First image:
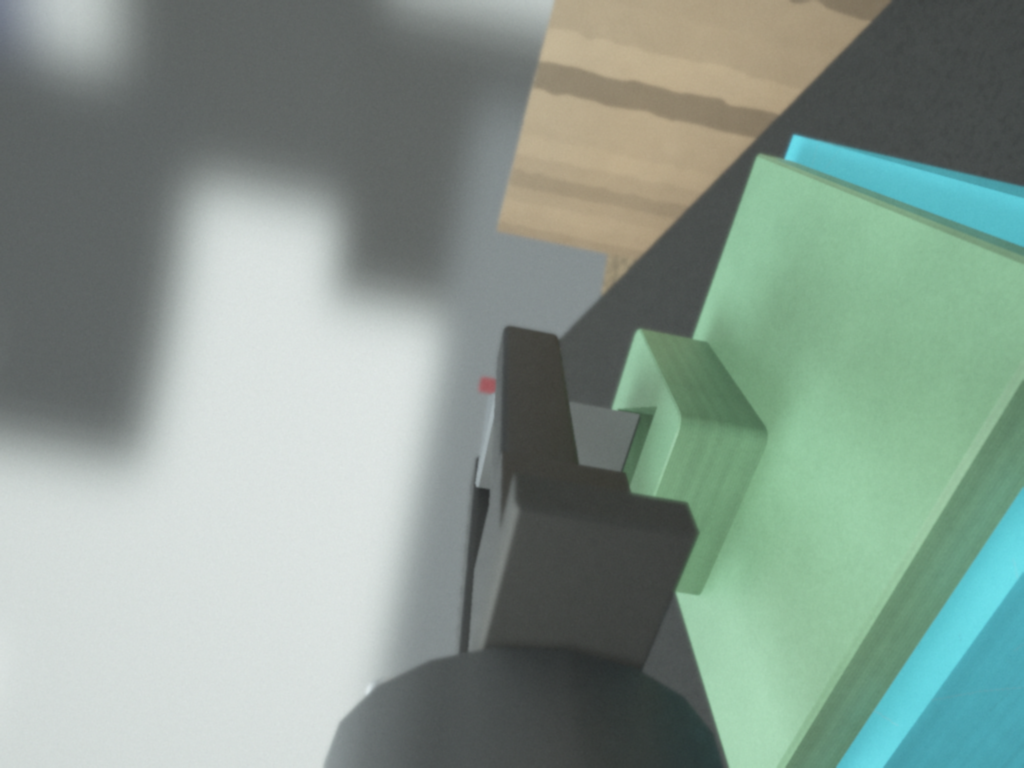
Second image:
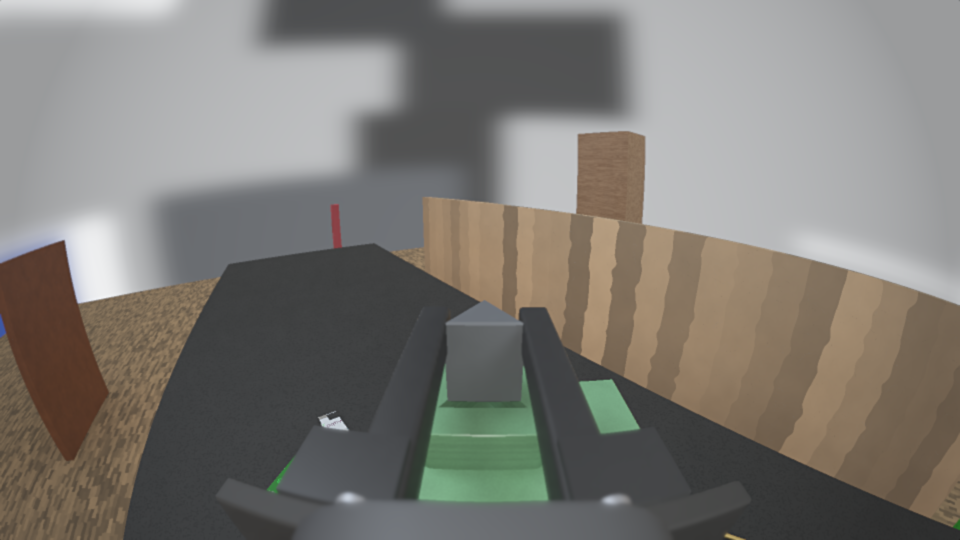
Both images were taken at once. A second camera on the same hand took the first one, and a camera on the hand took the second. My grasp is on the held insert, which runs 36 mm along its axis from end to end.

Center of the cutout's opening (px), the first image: [629, 446]
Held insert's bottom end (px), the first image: [621, 447]
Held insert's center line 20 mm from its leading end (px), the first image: [547, 434]
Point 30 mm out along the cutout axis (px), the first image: [519, 427]
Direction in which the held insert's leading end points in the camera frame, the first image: [0.98, 0.18, 0.09]
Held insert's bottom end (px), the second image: [484, 391]
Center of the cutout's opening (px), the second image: [483, 393]
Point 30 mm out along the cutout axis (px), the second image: [483, 332]
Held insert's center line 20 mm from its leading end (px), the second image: [484, 350]
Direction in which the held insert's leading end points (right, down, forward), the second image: [0.00, 0.96, 0.27]
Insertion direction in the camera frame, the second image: [0.00, 0.96, 0.27]
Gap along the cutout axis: 2.7 mm
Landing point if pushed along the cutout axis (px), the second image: [484, 395]
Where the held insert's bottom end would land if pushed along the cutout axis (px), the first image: [630, 449]

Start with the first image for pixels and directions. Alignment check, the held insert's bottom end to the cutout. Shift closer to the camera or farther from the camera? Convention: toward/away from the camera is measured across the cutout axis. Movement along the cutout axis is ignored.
Farther

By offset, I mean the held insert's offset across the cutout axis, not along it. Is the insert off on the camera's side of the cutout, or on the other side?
the camera's side

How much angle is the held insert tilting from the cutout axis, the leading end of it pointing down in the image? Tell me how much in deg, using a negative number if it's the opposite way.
0

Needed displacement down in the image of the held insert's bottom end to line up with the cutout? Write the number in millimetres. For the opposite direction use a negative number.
-0.6

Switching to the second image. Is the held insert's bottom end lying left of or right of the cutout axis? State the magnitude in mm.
0.4 mm right

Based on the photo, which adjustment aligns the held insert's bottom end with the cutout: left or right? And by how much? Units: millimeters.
0.4 mm left
